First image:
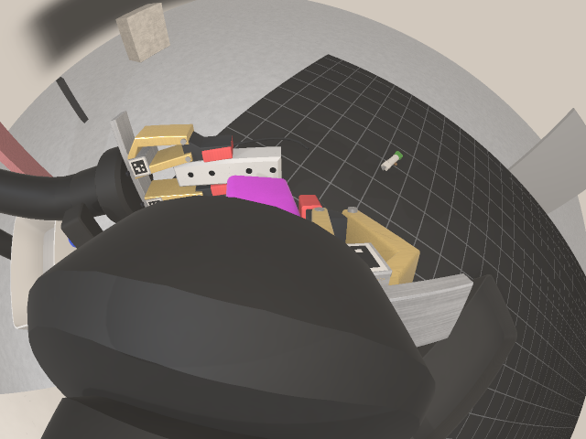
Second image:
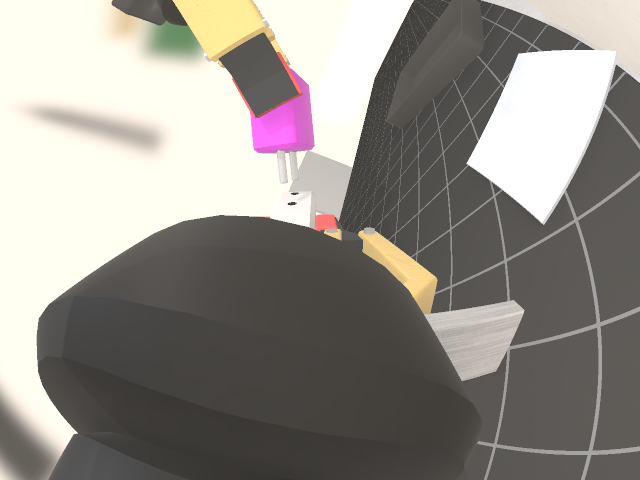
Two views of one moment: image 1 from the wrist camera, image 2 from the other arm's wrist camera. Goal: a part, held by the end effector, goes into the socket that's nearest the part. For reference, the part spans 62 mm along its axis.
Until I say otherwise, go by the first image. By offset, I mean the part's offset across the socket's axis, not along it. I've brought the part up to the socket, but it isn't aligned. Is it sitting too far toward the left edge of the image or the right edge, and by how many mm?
The left edge, 4.9 mm
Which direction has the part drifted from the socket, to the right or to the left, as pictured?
It has drifted to the left.
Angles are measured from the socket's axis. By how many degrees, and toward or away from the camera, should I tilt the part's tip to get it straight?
6 degrees, toward the camera.
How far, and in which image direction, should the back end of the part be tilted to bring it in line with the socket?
10° to the left
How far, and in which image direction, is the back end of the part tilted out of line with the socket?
10° to the right
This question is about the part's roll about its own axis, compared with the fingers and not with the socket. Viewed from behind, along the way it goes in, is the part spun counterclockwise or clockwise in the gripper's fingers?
clockwise
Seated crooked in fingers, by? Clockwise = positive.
+13°
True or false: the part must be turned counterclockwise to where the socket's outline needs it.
True
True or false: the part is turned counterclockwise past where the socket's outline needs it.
False
